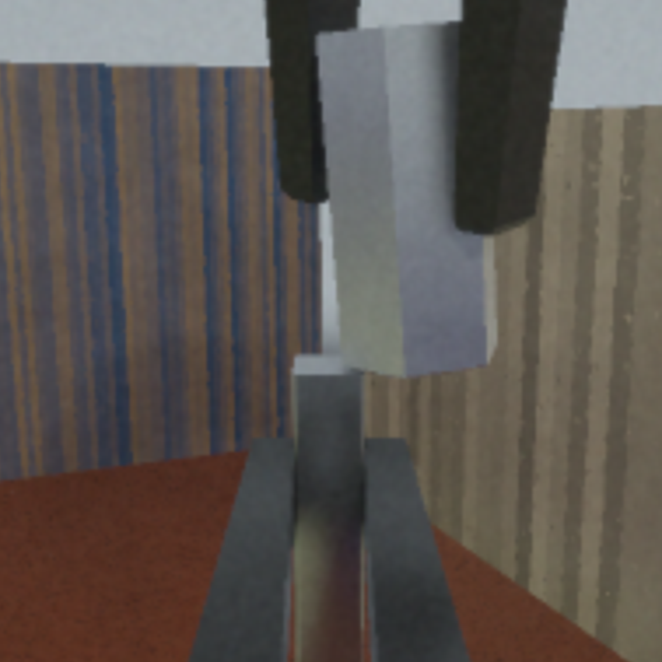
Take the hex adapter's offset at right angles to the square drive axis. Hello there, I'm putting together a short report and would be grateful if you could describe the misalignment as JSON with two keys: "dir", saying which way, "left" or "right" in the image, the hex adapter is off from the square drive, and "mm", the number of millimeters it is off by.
{"dir": "right", "mm": 12.3}
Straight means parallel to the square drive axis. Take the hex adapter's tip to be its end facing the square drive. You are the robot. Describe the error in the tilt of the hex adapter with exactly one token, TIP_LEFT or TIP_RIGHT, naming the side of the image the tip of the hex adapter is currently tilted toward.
TIP_RIGHT
